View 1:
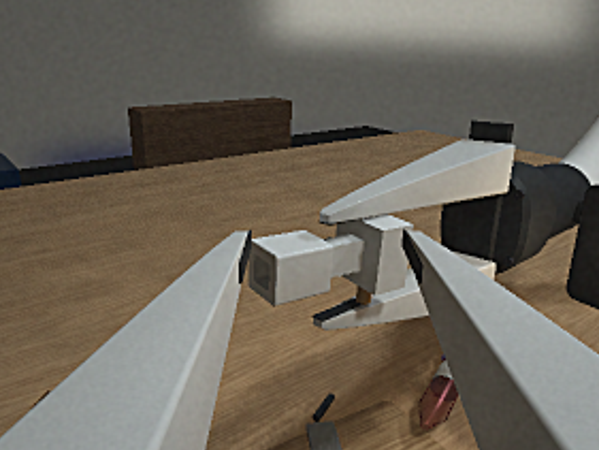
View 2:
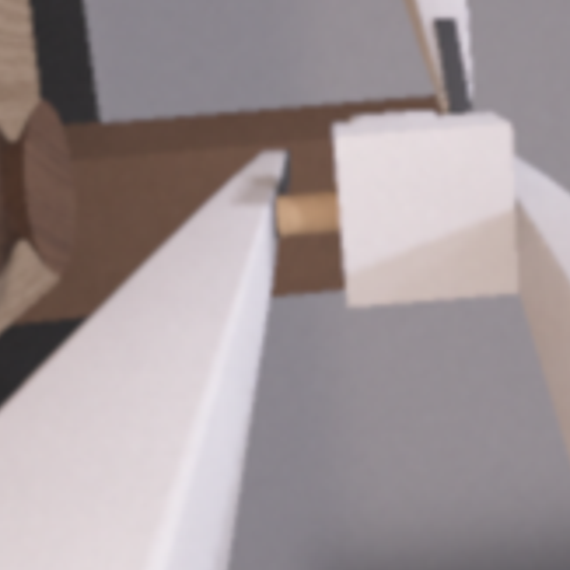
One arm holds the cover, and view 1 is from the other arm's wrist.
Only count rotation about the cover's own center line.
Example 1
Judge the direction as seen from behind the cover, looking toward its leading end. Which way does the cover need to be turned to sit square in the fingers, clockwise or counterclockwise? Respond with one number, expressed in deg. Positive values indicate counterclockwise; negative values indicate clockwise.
-4
